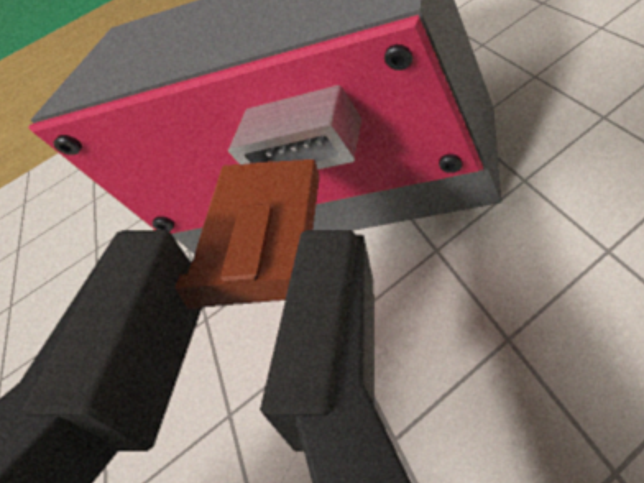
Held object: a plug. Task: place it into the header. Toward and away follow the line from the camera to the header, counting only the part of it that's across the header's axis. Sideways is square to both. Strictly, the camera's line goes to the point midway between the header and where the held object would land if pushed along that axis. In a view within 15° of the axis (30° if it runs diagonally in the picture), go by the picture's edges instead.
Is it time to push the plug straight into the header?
No. Swing the plug's rear end 5 degrees left and 4 degrees farther from the camera, pivoting on its leading end. Twist it 18 degrees counterclockwise, as seen from its rear end. Shift the plug 2 mm right and 2 mm closer to the camera. Then push it straight in.

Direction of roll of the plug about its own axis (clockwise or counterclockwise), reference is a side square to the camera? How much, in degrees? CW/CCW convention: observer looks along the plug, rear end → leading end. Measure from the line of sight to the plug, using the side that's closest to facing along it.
Counterclockwise, 20 degrees

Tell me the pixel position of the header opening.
(291, 155)

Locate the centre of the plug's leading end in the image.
(272, 170)

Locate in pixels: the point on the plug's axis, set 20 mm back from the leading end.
(249, 275)

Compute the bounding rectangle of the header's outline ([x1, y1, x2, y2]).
[242, 134, 340, 174]

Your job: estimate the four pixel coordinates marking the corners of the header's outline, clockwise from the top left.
(242, 154), (325, 134), (340, 156), (260, 174)

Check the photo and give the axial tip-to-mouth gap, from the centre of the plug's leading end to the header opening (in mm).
3 mm

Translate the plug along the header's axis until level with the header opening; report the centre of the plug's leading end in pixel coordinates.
(276, 159)

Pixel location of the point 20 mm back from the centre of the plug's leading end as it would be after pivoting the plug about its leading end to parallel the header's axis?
(235, 278)

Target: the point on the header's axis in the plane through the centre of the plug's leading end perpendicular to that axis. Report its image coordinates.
(288, 166)

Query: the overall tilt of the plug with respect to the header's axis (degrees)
6 degrees
